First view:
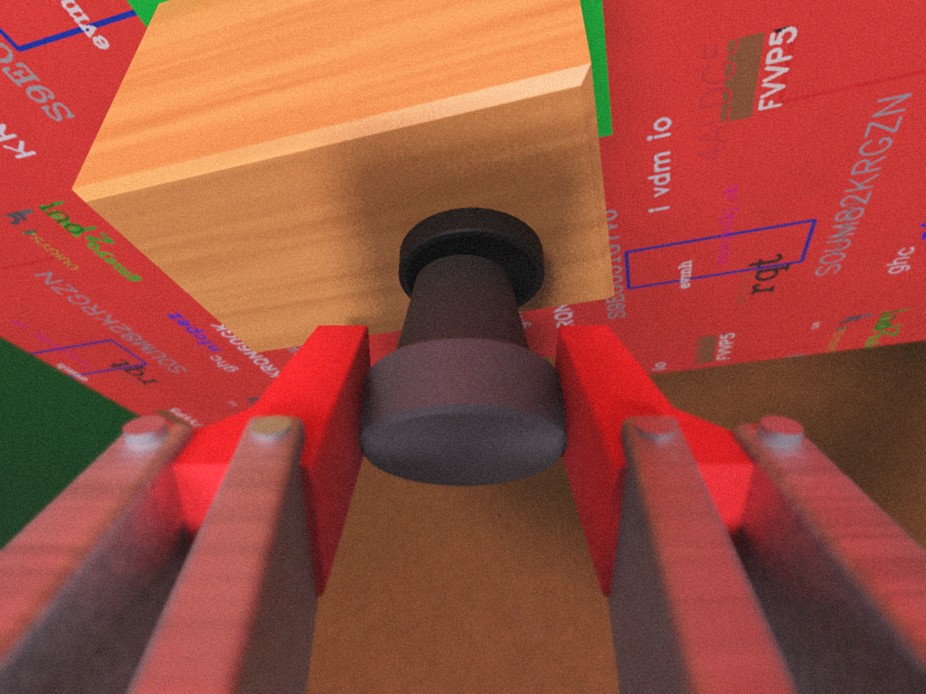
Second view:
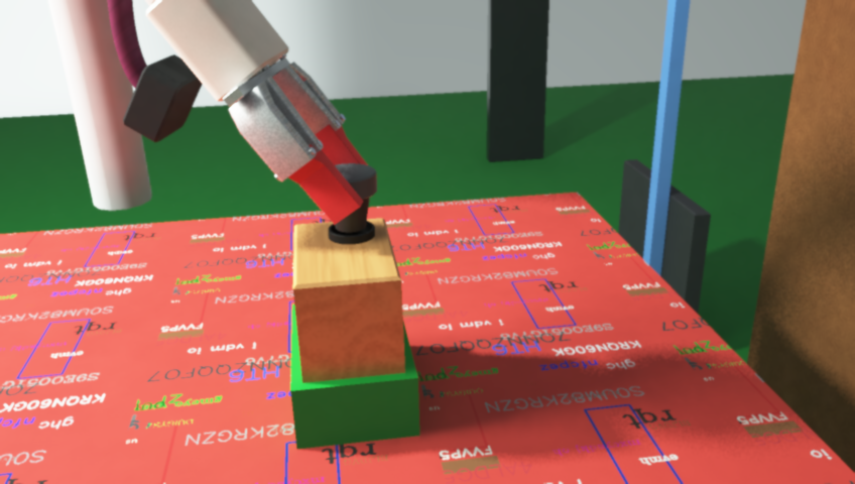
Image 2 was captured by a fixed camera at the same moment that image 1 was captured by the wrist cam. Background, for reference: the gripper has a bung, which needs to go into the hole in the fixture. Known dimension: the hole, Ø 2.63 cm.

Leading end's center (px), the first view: (462, 285)
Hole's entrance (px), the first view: (471, 279)
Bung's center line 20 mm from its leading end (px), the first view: (462, 372)
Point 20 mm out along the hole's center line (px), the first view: (472, 365)
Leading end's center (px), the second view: (350, 226)
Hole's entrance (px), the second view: (351, 227)
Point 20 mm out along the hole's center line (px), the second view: (349, 197)
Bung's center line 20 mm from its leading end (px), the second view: (348, 196)
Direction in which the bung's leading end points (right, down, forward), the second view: [0.02, 0.92, 0.39]
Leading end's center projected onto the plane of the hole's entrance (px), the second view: (351, 228)
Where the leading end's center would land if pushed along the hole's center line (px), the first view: (462, 280)
